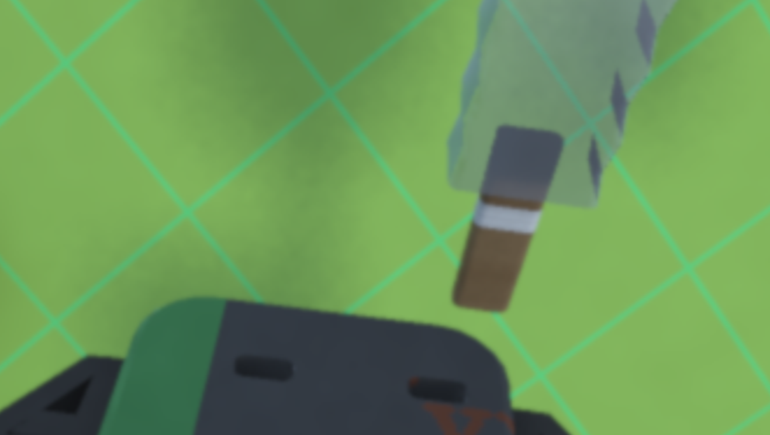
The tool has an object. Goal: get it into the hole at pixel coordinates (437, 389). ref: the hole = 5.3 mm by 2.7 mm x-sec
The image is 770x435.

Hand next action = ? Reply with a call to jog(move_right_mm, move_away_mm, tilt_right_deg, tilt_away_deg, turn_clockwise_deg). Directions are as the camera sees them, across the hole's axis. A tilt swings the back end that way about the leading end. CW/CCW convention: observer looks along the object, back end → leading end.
jog(-1.3, -6.7, -1, -1, 0)
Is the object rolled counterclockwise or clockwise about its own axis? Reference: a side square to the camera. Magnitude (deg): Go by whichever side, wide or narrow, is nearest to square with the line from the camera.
counterclockwise, 12 degrees
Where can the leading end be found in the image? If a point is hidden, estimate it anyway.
(479, 302)
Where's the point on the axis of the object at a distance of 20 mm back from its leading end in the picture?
(545, 87)
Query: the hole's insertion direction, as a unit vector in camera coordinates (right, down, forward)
[-0.06, 0.68, 0.73]
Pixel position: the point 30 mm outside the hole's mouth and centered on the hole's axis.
(528, 61)
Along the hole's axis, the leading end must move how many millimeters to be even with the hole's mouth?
5.1 mm
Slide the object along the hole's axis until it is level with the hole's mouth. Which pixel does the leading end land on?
(466, 343)
